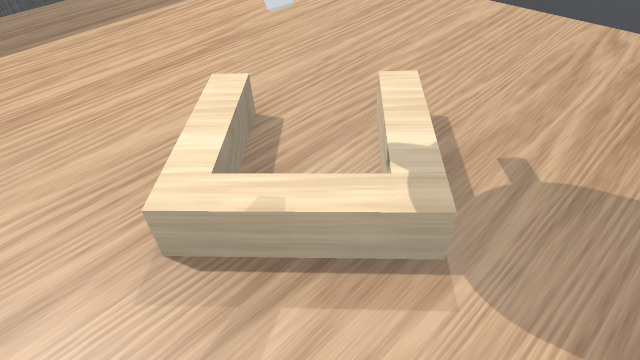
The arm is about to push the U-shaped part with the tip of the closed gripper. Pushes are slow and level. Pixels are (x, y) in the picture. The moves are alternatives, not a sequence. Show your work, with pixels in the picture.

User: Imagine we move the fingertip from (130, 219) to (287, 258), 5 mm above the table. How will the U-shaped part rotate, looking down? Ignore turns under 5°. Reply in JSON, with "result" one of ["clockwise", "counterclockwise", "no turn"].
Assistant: Center of mass: (306, 164)
Looking along the push, its line passes 50 mm right of the center of mass.
Pushing on the right turns it counterclockwise.
Answer: {"result": "counterclockwise"}

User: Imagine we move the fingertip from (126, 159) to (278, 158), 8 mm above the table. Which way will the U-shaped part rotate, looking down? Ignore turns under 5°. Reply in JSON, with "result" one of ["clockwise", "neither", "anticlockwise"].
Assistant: Center of mass: (306, 164)
Looking along the push, its line passes 13 mm left of the center of mass.
Pushing on the left turns it clockwise.
Answer: {"result": "clockwise"}

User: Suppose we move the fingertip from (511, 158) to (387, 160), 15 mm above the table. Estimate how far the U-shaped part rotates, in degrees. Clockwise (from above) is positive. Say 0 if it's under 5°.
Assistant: Center of mass: (306, 164)
Looking along the push, its line passes 1 mm right of the center of mass.
That leaves almost no lever to turn it.
Answer: 0

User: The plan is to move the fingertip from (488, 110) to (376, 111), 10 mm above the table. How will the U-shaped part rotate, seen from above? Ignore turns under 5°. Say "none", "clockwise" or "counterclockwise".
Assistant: Center of mass: (306, 164)
Looking along the push, its line passes 55 mm right of the center of mass.
Pushing on the right turns it counterclockwise.
Answer: counterclockwise

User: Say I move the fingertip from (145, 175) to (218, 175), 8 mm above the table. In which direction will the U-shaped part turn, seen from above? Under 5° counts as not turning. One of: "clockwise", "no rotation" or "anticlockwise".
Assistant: Center of mass: (306, 164)
Looking along the push, its line passes 1 mm right of the center of mass.
That leaves almost no lever to turn it.
Answer: no rotation

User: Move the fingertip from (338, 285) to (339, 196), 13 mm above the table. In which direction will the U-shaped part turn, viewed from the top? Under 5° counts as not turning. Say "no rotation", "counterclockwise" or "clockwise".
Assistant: Center of mass: (306, 164)
Looking along the push, its line passes 17 mm right of the center of mass.
Pushing on the right turns it counterclockwise.
Answer: counterclockwise
